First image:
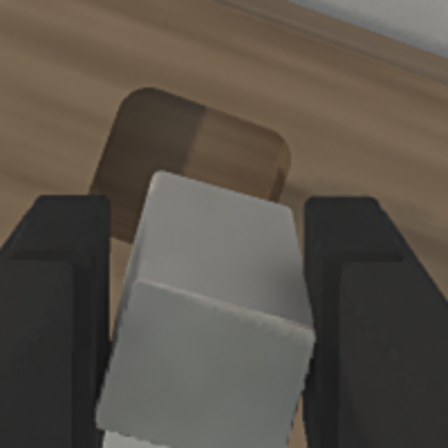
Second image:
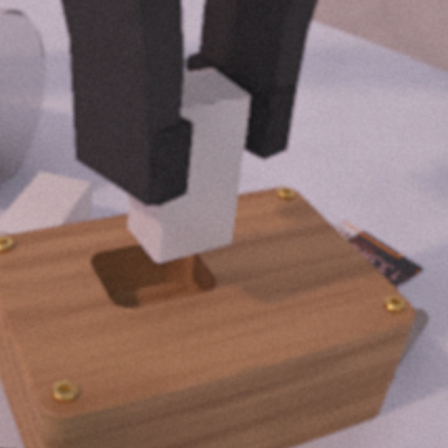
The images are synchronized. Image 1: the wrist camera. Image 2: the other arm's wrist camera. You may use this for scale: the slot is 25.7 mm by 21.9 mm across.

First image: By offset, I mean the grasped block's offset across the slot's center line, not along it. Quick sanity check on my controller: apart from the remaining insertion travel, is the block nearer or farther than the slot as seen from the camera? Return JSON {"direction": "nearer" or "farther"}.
{"direction": "farther"}
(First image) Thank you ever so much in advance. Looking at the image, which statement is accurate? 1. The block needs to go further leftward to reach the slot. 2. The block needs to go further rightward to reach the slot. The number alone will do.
1
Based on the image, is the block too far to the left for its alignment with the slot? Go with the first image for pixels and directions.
No
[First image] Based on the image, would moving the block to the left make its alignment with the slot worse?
No
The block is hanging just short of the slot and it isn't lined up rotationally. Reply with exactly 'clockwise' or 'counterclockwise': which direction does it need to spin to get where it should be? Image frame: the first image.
clockwise
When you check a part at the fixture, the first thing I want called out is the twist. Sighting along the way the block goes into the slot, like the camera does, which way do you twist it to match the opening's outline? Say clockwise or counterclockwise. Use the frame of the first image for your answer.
clockwise
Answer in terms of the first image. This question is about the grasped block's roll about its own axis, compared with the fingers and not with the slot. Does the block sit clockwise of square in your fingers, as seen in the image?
Yes
